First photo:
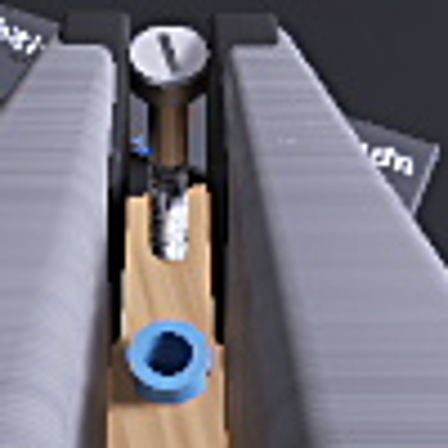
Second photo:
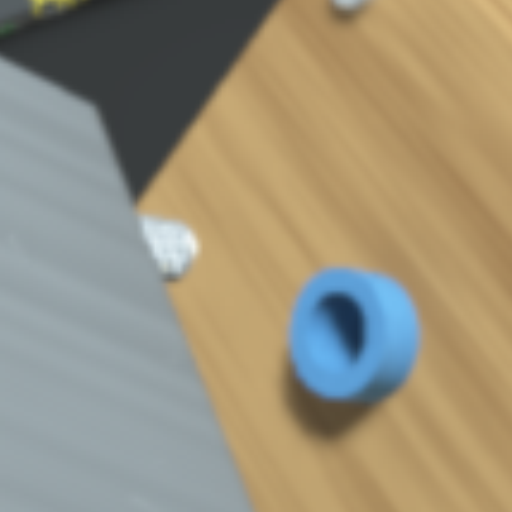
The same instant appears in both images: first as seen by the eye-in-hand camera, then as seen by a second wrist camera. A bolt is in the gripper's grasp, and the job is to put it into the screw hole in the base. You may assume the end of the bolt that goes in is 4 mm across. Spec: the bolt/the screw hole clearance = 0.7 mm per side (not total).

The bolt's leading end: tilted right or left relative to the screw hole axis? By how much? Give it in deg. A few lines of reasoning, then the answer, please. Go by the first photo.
Leading end at [167, 246]
20 mm back along its center line: [168, 113]
If it were straight, that would be at [168, 113]
The difference has a component of 0.0 px left
At about 10.9 px/mm, that's 0.0 / 10.9 = 0.0 mm
Its back end leans asin(0.0 / 20) = 0° that way
Answer: 0 deg
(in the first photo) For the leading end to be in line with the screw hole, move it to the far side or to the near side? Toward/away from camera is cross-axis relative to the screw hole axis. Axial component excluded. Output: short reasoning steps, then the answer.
The first photo: leading end at [167, 246], screw hole at [167, 353]
The second photo: leading end at [175, 252], screw hole at [336, 331]
Let g be the gap along the axis, d the offset away from the first photo's camera, and s the offset to the right in the first photo
s ≈ -0.1 mm
In the first photo it looks 10.5 mm out along the axis: 0.53 g + 0.85 d = 10.5
In the second photo it looks -3.1 mm across the axis (down is positive): -0.78 d - 0.63 s = -3.1
Solving: g = 13.3 mm, d = 4.1 mm
Answer: near side
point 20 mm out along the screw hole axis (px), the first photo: [168, 238]
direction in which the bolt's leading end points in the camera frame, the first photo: [-0.01, 0.75, 0.67]
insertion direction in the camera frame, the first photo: [-0.01, 0.75, 0.67]
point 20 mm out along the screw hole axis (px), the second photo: [118, 291]
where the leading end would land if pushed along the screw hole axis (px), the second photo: [313, 280]
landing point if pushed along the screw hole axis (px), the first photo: [167, 320]
